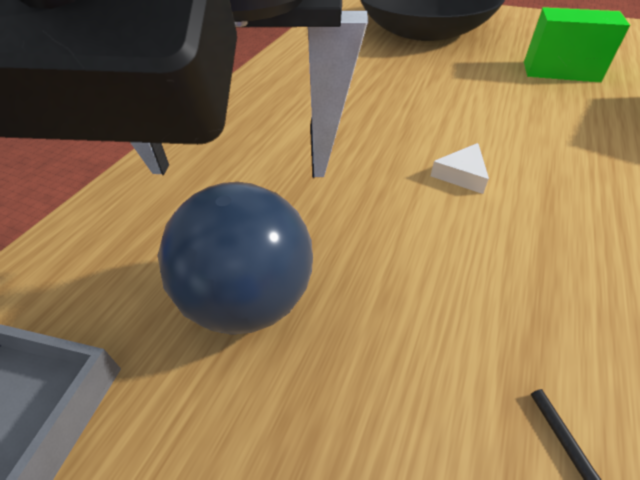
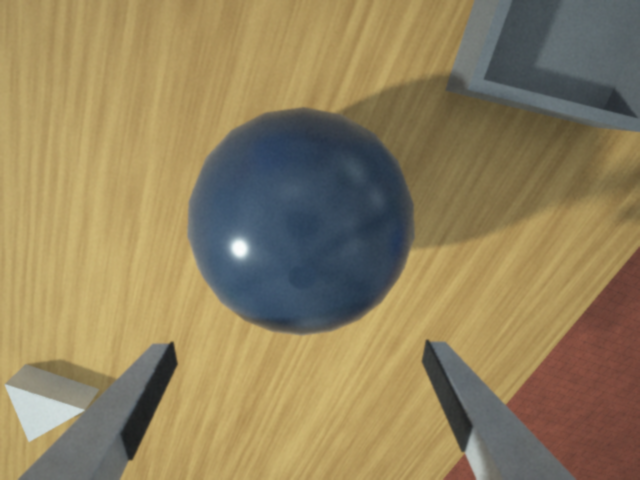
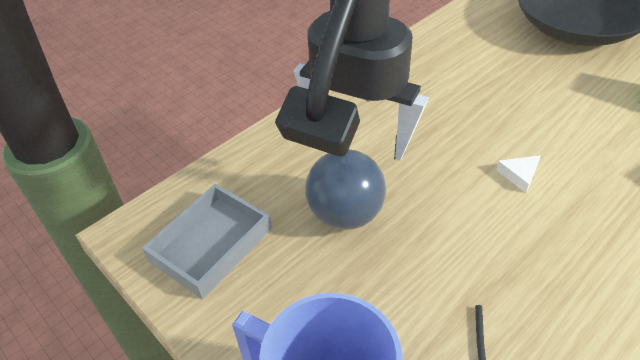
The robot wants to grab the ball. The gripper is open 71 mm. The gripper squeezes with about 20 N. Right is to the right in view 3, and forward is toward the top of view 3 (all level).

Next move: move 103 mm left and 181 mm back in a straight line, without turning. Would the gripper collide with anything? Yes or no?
Yes
